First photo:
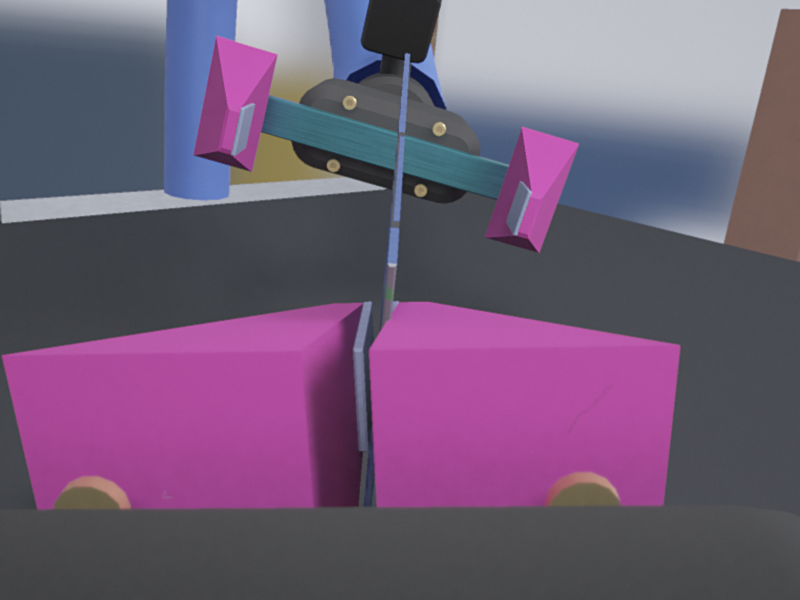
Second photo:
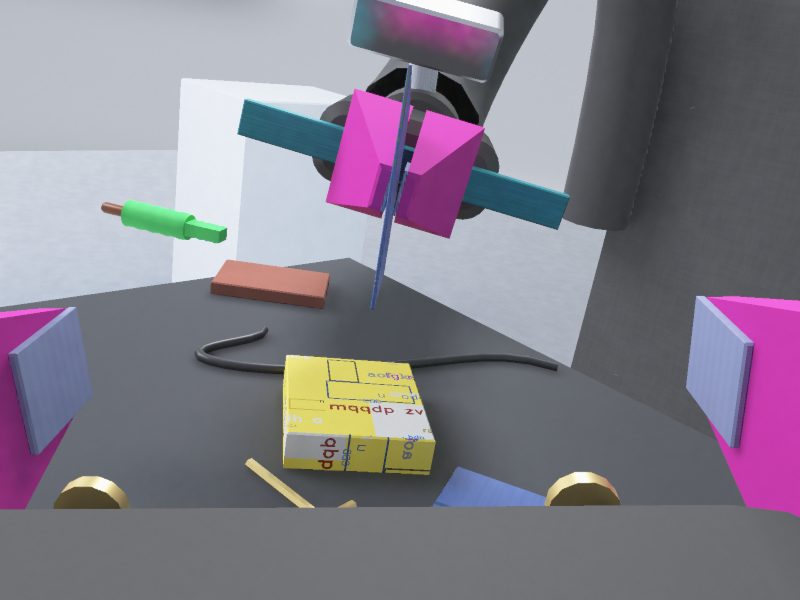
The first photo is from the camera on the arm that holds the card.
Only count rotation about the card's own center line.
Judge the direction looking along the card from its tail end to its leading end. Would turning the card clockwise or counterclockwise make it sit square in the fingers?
Counterclockwise
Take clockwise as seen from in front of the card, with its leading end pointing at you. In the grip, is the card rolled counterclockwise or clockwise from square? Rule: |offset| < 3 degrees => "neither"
Counterclockwise
